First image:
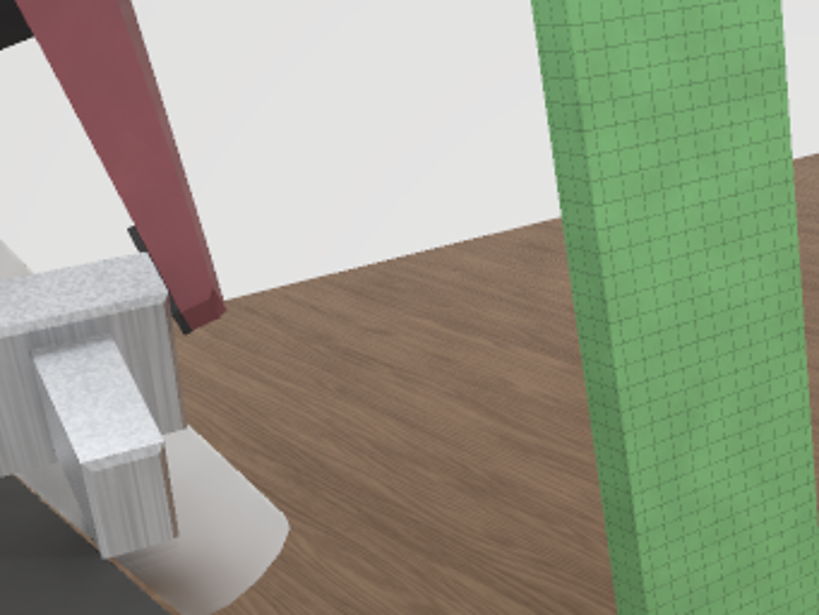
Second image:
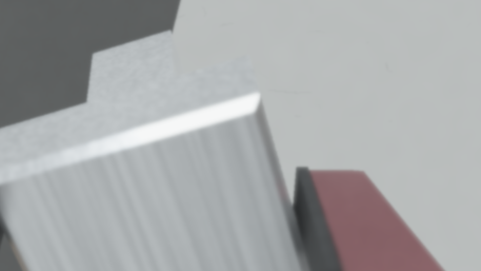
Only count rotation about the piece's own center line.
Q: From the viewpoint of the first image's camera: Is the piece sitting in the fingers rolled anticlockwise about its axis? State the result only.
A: No
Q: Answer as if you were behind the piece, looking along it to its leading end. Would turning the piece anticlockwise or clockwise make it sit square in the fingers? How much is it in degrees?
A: Clockwise, 18°
